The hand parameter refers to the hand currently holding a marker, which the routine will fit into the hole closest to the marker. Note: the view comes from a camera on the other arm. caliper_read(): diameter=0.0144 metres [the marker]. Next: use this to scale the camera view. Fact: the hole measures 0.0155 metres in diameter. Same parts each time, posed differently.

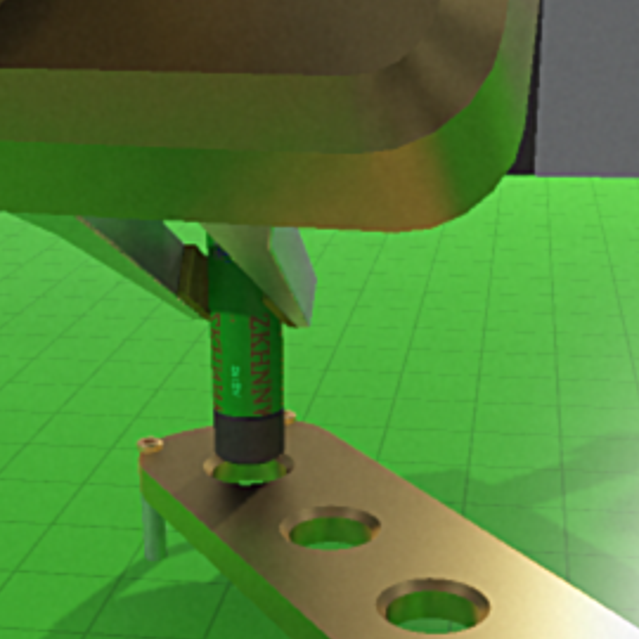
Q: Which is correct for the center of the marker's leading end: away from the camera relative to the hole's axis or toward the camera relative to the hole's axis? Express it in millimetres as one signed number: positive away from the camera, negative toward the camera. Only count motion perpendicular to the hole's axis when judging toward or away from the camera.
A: -0.1
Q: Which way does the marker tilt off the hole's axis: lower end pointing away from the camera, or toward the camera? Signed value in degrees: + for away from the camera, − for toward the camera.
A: 0.1
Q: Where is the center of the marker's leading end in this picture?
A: (250, 453)

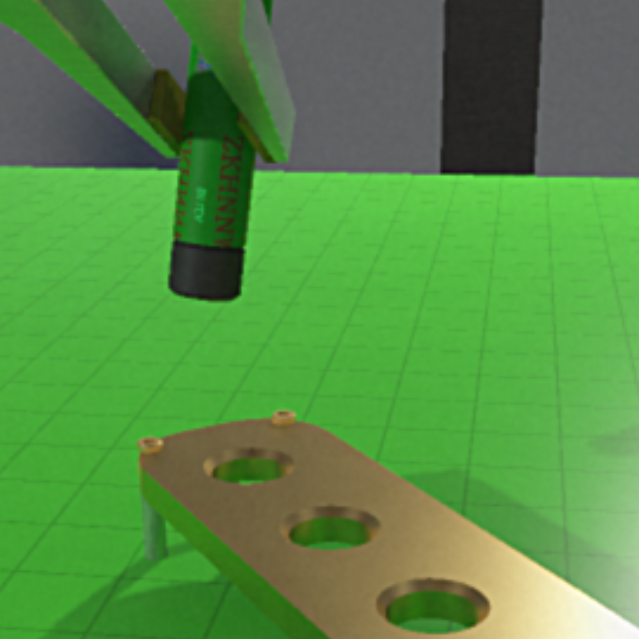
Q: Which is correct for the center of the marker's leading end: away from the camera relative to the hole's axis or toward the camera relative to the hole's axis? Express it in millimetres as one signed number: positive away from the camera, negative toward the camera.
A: 2.7
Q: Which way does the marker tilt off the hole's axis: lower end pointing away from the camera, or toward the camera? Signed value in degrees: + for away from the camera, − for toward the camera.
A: -6.2
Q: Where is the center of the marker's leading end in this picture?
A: (203, 295)
